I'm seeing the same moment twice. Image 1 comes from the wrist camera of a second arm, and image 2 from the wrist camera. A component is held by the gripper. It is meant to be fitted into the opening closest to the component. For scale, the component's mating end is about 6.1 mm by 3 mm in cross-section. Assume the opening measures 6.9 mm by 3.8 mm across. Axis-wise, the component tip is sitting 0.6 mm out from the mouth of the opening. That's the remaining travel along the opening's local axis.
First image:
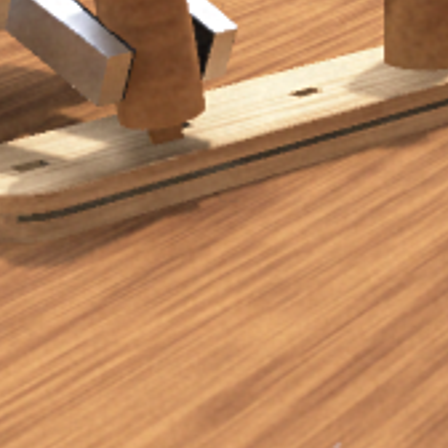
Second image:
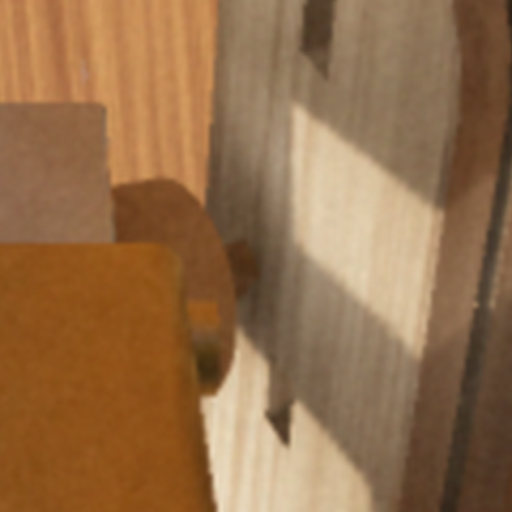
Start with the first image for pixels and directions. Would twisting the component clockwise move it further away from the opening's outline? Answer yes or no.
Yes
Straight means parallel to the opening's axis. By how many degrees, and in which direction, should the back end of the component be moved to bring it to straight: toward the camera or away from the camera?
2°, away from the camera
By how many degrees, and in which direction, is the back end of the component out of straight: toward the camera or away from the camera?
2°, toward the camera
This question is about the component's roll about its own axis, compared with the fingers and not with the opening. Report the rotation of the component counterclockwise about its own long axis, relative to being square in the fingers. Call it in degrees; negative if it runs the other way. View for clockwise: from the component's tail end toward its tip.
-26
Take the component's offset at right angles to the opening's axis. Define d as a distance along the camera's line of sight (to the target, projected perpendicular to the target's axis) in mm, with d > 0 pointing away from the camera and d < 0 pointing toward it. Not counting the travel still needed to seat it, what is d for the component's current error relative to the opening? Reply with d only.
-9.8
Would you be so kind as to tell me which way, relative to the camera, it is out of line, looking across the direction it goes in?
Toward the camera
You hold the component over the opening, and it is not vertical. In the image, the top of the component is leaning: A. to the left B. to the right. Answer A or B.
A
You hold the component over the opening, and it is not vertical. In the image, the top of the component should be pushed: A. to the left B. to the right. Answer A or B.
B
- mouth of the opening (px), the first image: (175, 127)
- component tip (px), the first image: (166, 139)
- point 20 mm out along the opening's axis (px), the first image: (172, 28)
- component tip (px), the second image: (239, 274)
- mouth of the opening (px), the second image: (279, 402)
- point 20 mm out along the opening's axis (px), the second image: (32, 476)
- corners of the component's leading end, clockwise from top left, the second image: (247, 239), (262, 274), (231, 309), (217, 274)
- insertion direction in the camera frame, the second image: [0.93, -0.19, 0.31]
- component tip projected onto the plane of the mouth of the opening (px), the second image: (246, 272)
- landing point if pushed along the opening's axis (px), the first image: (166, 142)
